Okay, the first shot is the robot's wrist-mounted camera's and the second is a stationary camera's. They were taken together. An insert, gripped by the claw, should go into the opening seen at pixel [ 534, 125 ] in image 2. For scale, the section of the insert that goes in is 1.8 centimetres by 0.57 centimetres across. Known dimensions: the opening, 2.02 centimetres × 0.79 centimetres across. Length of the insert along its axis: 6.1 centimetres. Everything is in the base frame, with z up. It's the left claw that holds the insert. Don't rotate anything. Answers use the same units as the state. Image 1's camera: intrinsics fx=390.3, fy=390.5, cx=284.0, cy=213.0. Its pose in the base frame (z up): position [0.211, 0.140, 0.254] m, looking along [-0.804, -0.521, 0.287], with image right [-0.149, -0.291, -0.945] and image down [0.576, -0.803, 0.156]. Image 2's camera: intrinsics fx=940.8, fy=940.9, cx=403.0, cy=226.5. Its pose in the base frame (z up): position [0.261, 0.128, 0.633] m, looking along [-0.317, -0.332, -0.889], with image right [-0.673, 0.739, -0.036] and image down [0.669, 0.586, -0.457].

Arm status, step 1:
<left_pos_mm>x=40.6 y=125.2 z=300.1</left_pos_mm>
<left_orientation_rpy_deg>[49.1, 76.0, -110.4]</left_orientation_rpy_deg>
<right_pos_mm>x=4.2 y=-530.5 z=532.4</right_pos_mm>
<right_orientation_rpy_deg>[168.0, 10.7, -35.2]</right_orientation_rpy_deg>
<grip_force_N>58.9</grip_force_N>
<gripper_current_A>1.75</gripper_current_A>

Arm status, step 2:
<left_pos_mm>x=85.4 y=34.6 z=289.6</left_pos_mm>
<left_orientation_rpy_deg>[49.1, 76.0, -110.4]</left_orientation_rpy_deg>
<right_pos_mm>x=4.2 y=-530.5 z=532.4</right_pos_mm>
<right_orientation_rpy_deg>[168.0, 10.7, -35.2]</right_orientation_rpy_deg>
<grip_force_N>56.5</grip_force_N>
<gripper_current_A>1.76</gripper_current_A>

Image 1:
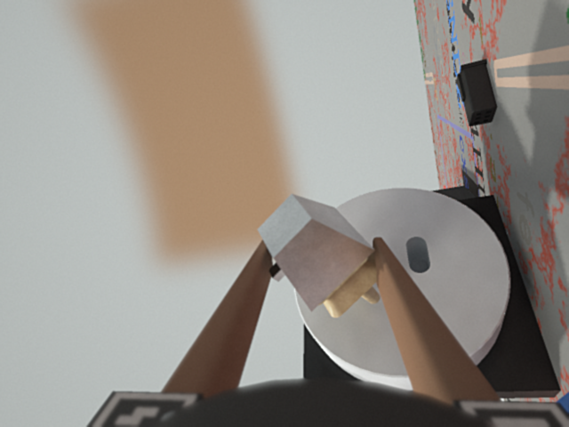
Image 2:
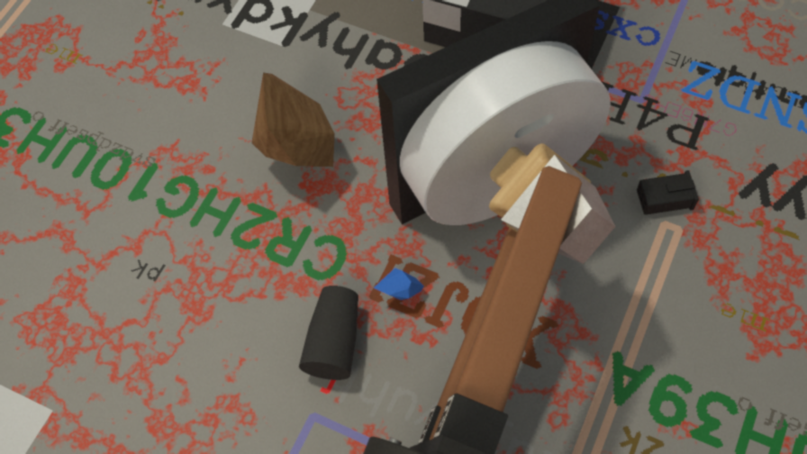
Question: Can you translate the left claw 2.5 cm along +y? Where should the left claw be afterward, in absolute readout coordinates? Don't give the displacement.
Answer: x=85.4 y=59.6 z=289.6

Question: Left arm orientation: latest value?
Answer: [49.1, 76.0, -110.4]

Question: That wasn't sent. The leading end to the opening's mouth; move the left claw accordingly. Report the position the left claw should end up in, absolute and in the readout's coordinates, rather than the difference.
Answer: x=67.4 y=36.5 z=300.0

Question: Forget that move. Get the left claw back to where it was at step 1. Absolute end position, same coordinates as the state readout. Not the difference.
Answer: x=40.6 y=125.2 z=300.1
